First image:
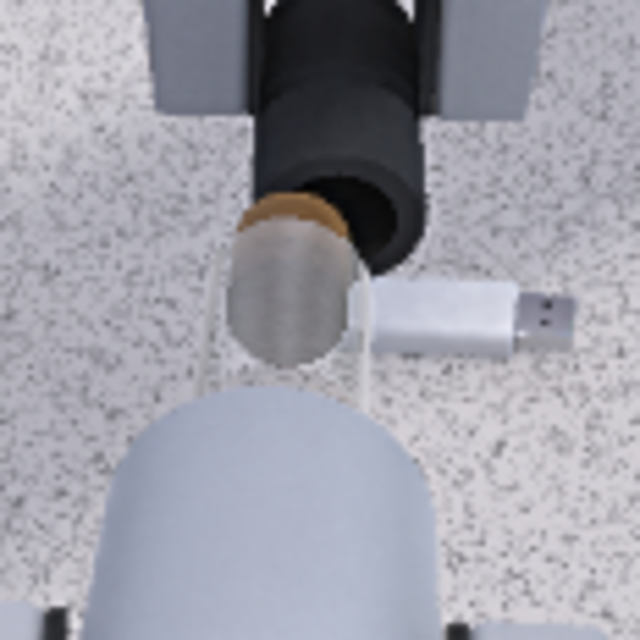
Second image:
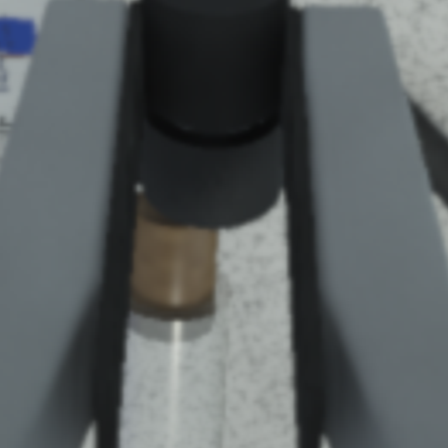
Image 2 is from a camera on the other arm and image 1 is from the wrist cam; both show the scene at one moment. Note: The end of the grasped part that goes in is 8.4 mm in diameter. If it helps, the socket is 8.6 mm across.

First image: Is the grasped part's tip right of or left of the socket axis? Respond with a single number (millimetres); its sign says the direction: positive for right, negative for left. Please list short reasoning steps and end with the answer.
Tip at (292, 242), socket at (338, 220)
Gap along the axis ≈ 2.6 mm
Pushed straight in, it lands at (292, 218)
Its miss has a component of 46.3 px left
Scale that way ≈ 13.69 px/mm
Offset = 46.3 / 13.69 = 3.4 mm
Answer: -3.4
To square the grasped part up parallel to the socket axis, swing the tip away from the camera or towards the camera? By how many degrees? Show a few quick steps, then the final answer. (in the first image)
Tip at (292, 242)
30 mm back along its center line: (275, 459)
If it were straight, that would be at (287, 550)
The difference has a component of 80.8 px towards the camera
At about 11.28 px/mm, that's 80.8 / 11.28 = 7.2 mm
Its back end leans asin(7.2 / 30) = 14° that way, so its tip points away from the camera
Answer: 14 degrees towards
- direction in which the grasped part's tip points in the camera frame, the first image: [0.13, -0.40, 0.91]
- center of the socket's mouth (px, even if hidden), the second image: (211, 183)
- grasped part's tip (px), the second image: (173, 205)
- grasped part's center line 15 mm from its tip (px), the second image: (167, 357)
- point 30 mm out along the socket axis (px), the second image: (207, 430)
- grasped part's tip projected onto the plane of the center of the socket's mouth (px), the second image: (174, 182)
